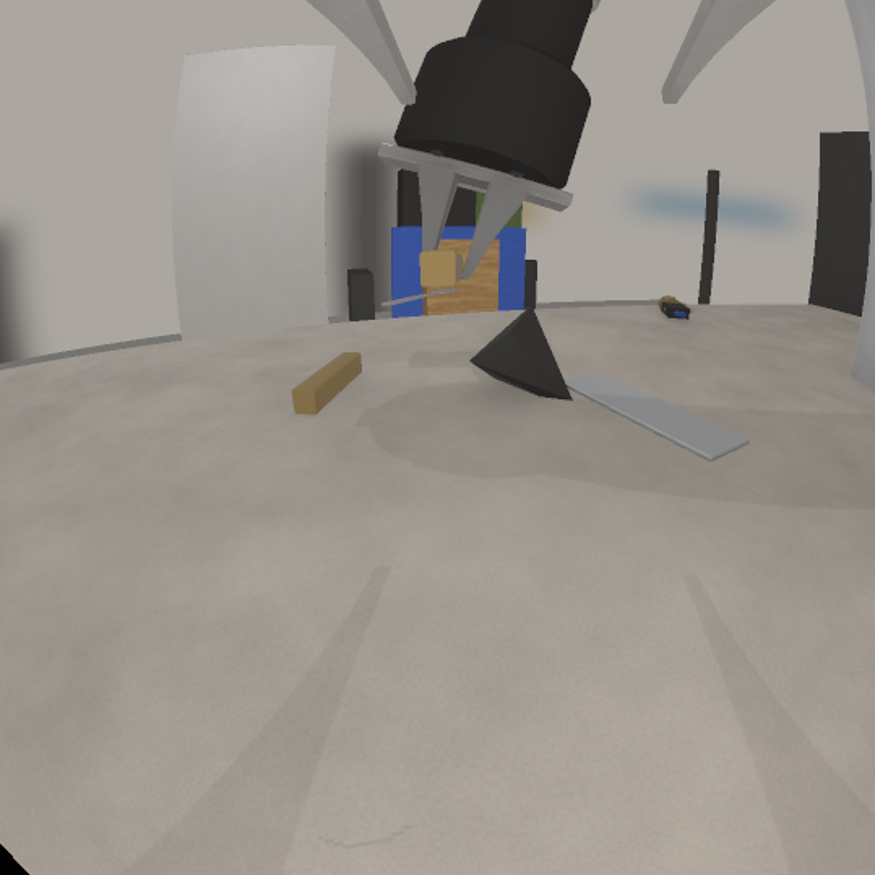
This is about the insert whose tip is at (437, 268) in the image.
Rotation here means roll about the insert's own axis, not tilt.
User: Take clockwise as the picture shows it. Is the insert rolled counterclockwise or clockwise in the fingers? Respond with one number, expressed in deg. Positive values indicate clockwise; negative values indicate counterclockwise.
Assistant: -16
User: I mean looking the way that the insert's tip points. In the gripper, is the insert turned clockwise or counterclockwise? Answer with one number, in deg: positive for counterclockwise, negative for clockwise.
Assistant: -16
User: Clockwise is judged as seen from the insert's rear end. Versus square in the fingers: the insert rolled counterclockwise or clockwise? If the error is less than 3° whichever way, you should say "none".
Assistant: clockwise
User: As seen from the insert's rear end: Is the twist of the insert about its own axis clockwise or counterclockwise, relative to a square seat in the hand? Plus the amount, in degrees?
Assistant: 16° clockwise
